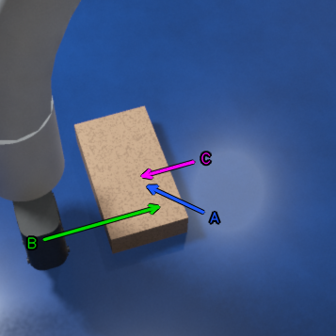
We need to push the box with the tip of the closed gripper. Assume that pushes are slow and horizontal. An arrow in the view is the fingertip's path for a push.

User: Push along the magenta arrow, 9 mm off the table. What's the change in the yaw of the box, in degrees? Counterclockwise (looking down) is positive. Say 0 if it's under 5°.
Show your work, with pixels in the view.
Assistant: The push goes from (193, 161) to (143, 175).
In the view, it goes mostly left.
The center of mass is at (129, 177).
The push's line passes through the center of mass.
Pushing left, through the center of mass, slides it with almost no turn.
Answer: 0
